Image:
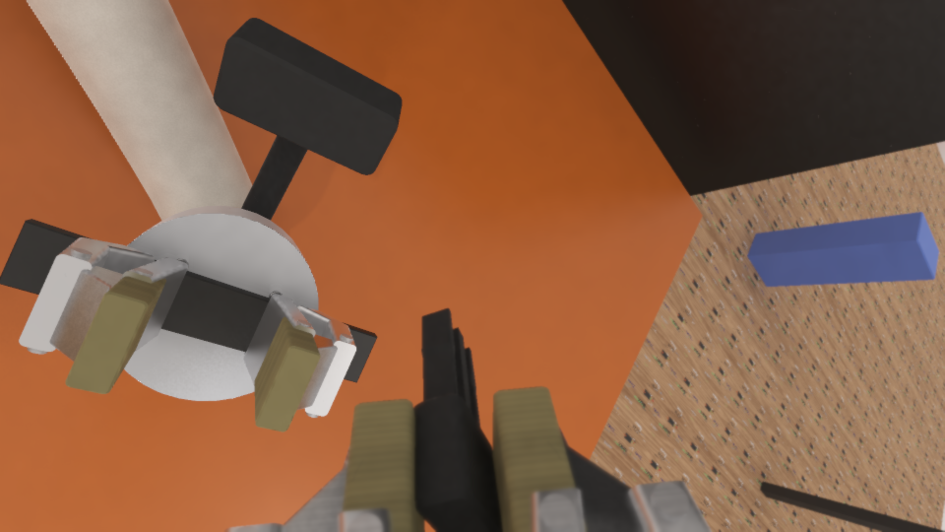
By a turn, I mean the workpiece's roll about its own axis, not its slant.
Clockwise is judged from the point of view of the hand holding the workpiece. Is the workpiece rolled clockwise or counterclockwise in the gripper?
Counterclockwise
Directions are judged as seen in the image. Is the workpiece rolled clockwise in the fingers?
No
